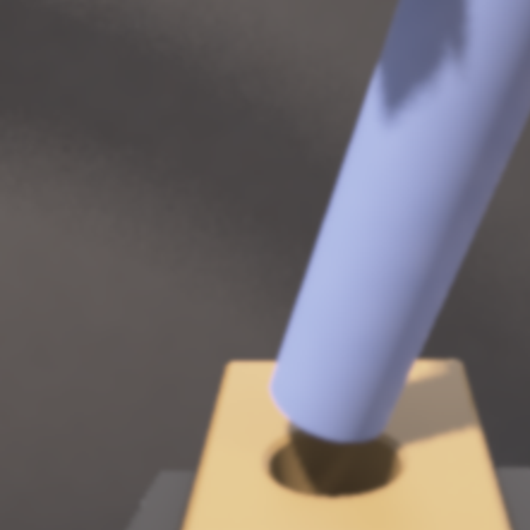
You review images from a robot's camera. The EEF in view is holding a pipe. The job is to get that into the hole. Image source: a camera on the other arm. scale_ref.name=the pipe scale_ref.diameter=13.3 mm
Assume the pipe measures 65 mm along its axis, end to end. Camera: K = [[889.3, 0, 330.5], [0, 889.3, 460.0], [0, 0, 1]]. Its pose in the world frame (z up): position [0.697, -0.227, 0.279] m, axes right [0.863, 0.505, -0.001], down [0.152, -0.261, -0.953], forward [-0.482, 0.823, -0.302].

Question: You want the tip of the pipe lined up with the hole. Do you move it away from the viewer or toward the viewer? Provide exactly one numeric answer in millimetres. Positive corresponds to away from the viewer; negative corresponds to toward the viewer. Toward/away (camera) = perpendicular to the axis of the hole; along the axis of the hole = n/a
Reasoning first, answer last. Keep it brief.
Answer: Tip at (329, 400), hole at (334, 458)
Gap along the axis ≈ 4.6 mm
Pushed straight in, it lands at (330, 437)
Its miss has a component of 21.1 px away from the viewer
Scale that way ≈ 4.57 px/mm
Offset = 21.1 / 4.57 = 4.6 mm
Answer: -4.6
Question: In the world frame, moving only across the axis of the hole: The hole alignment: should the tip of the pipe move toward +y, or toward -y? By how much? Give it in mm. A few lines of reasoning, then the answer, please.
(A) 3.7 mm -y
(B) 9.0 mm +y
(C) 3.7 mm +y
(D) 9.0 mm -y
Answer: Move to the right ≈ 0.4 mm, along [0.86, 0.51, 0.02]
Move away from the viewer ≈ -4.6 mm, along [-0.50, 0.84, 0.22]
y: 0.4 × 0.51 + -4.6 × 0.84 = -3.7 mm
Answer: A
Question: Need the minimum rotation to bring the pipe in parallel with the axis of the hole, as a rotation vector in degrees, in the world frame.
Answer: [1, -21, -4]
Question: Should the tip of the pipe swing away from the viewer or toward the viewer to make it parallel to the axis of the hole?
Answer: Toward
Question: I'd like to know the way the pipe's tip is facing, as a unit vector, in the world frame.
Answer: [-0.45, 0.16, -0.88]
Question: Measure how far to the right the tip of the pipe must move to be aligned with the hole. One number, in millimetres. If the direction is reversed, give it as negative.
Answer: +0.4
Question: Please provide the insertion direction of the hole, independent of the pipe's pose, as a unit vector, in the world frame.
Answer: [-0.10, 0.20, -0.98]
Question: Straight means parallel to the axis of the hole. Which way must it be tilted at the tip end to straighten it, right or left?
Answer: right
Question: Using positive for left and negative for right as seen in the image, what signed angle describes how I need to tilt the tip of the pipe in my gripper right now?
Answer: -19°
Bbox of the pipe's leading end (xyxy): [270, 362, 387, 441]
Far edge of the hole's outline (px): (334, 427)
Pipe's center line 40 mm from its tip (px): (483, 14)
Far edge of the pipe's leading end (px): (332, 366)
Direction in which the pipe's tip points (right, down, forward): [-0.31, 0.73, 0.61]
